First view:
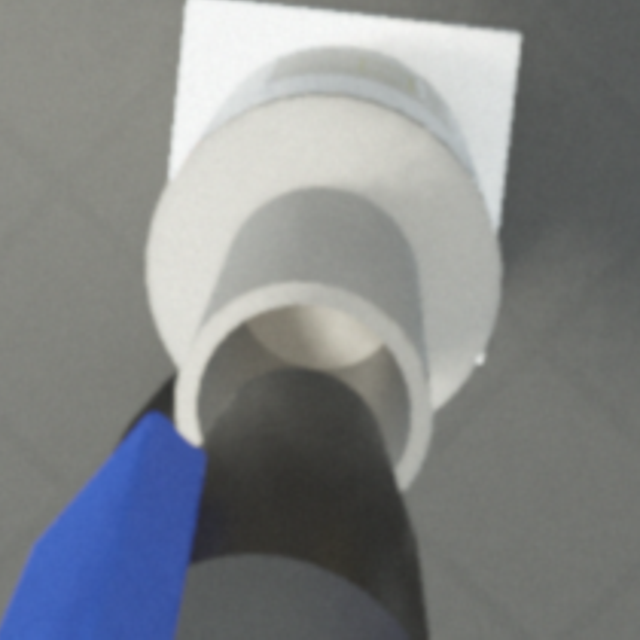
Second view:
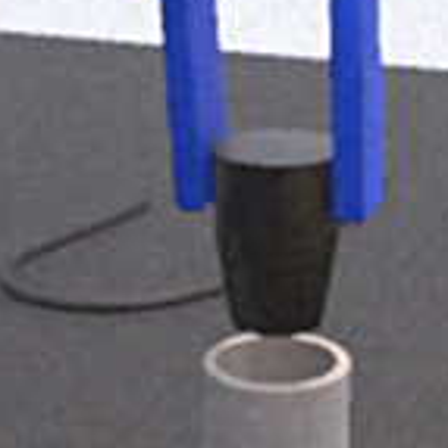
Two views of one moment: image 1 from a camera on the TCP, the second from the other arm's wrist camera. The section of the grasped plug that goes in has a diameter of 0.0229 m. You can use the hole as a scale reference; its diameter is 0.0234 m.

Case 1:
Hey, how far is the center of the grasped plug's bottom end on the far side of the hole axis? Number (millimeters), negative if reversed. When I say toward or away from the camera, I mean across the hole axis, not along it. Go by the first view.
0
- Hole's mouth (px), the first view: (302, 411)
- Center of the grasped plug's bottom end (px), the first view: (298, 452)
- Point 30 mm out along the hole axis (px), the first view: (275, 608)
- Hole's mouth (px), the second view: (276, 359)
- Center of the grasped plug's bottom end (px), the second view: (276, 320)
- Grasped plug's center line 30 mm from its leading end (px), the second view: (277, 166)
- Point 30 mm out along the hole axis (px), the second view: (277, 209)
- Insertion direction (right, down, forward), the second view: [-0.03, 0.92, 0.40]
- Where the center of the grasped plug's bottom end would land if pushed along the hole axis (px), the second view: (276, 359)
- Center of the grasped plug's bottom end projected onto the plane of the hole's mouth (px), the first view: (304, 410)
